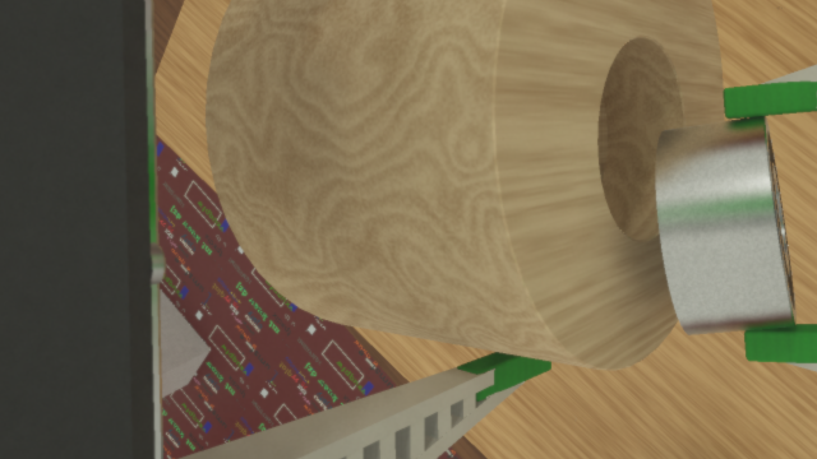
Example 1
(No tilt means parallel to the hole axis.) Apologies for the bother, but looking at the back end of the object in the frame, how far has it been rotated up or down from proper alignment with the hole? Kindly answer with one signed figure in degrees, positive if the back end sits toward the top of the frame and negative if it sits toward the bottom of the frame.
+10°
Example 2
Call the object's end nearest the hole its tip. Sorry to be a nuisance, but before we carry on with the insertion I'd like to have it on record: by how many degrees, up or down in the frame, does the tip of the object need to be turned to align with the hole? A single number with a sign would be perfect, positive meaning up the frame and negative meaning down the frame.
+10°
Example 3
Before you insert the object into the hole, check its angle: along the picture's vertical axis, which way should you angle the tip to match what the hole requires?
Up
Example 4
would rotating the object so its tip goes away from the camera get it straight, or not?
yes
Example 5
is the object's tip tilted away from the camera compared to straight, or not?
no
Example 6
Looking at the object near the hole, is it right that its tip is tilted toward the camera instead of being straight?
Yes
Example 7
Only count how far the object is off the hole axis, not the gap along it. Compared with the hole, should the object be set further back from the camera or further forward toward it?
Further forward
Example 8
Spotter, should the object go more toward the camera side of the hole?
Yes
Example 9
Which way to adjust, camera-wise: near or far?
Near.
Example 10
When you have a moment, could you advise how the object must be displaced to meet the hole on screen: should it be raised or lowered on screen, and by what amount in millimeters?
Raised, 19 mm
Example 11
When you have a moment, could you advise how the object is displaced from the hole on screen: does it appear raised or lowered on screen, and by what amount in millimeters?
Lowered, 19 mm
